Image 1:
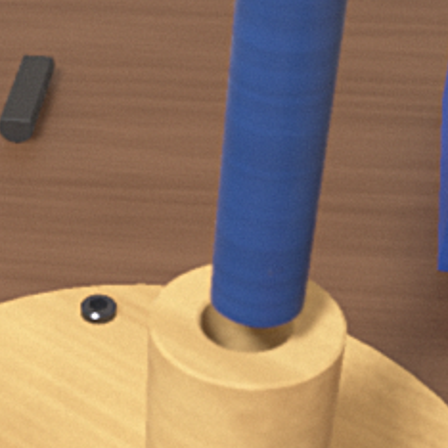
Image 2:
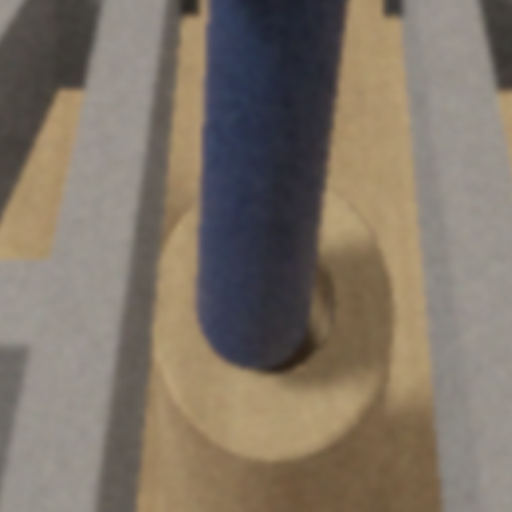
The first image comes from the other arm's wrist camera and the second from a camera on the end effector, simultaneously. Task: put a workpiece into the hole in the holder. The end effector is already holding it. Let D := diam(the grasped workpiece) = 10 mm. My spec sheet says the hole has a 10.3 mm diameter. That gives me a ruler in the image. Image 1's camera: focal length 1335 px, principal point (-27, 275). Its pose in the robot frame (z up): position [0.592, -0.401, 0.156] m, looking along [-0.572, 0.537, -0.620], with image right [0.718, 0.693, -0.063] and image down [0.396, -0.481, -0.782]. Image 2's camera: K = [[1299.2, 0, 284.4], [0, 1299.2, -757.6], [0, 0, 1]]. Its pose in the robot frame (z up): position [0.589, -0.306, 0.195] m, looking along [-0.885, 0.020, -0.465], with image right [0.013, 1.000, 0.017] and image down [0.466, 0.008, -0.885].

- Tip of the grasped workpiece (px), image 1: (256, 301)
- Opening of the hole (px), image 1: (246, 319)
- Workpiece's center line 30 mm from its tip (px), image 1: (285, 48)
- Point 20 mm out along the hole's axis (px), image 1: (259, 169)
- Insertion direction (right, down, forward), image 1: [0.06, 0.78, 0.62]
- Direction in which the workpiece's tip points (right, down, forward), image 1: [0.04, 0.80, 0.60]
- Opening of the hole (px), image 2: (273, 301)
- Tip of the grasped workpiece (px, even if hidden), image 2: (253, 301)
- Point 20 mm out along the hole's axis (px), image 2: (276, 176)
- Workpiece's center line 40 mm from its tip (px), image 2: (276, 18)
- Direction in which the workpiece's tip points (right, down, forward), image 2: [-0.05, 0.88, 0.47]
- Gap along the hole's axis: 4.9 mm
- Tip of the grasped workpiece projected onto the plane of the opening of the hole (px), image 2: (253, 330)
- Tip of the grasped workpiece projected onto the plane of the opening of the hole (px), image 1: (253, 336)
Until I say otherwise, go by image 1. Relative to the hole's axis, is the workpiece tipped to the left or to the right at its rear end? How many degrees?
Right, 1.1°
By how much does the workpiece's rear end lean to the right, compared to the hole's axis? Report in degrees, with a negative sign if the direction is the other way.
1.1
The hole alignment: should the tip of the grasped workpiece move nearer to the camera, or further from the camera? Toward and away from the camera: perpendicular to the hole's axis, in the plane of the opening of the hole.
Further
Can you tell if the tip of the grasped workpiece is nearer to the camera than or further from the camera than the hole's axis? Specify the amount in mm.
Nearer, 2.7 mm
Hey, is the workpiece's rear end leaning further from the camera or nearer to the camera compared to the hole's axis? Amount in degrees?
Further, 1.7°
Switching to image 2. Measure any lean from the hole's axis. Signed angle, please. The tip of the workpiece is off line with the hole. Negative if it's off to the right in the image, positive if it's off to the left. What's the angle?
2.0°
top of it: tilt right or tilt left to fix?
left
